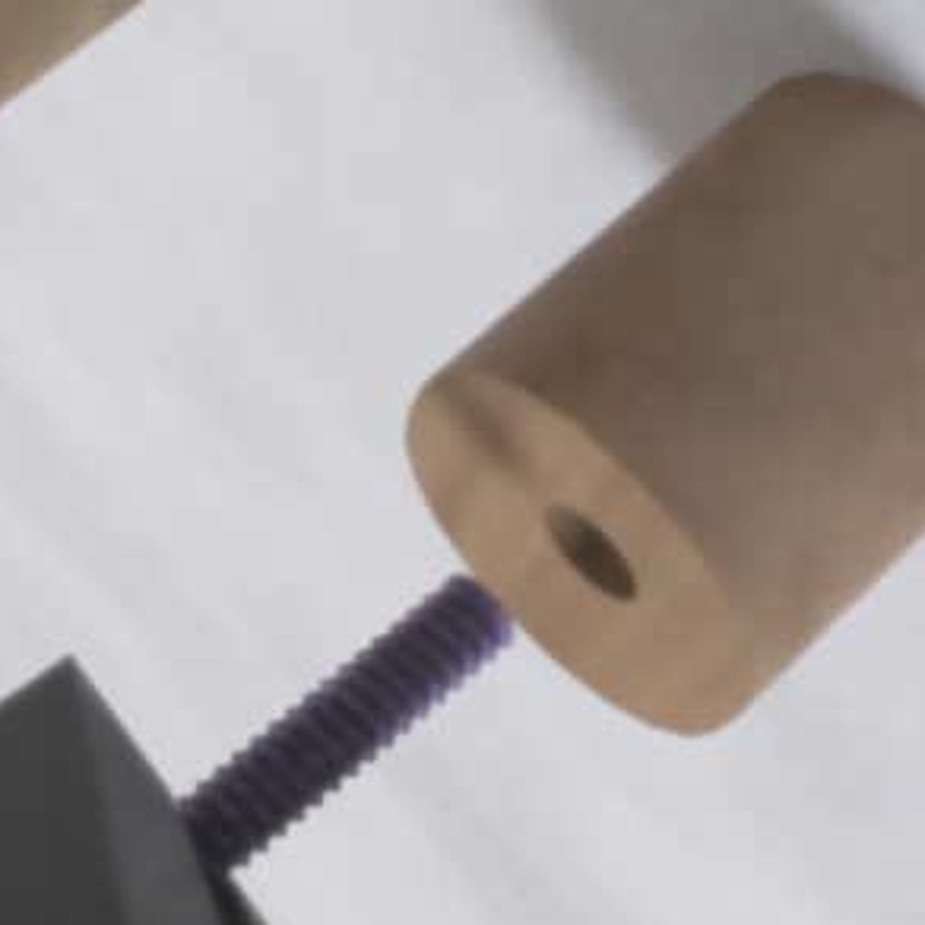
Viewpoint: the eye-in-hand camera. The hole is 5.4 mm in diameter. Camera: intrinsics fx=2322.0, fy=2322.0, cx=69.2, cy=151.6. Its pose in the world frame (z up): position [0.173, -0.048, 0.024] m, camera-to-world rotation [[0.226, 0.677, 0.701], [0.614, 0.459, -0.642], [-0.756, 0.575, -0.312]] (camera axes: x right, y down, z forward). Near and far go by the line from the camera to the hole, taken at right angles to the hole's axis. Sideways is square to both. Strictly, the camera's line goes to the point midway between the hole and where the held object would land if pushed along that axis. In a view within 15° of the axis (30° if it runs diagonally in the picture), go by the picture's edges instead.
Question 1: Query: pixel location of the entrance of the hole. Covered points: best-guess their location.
[589, 552]
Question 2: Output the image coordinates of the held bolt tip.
[484, 607]
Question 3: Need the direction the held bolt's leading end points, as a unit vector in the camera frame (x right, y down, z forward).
[0.78, -0.53, 0.34]
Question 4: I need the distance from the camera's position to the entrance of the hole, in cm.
10.4 cm
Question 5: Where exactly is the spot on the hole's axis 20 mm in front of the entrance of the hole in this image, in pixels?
[251, 862]
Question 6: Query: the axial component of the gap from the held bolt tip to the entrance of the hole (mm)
5
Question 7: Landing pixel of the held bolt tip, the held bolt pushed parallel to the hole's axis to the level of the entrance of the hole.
[572, 527]
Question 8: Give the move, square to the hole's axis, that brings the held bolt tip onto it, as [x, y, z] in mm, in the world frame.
[1.0, 0.9, 0.0]
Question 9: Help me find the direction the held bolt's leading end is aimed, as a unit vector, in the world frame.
[0.06, 0.02, -1.00]
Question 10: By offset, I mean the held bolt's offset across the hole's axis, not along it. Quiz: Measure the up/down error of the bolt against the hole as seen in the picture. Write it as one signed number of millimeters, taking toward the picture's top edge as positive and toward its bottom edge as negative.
+1 mm
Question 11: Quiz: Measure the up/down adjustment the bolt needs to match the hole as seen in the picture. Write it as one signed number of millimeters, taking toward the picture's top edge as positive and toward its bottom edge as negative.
-1 mm
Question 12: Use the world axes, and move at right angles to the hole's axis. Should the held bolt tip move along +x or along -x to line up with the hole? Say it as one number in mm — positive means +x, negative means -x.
1
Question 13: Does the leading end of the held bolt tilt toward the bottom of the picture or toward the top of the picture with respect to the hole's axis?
Down
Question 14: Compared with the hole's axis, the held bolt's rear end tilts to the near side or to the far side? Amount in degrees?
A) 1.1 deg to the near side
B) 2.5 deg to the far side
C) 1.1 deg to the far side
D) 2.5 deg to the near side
D
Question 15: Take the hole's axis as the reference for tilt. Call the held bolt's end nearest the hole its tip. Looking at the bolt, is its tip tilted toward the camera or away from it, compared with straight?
away
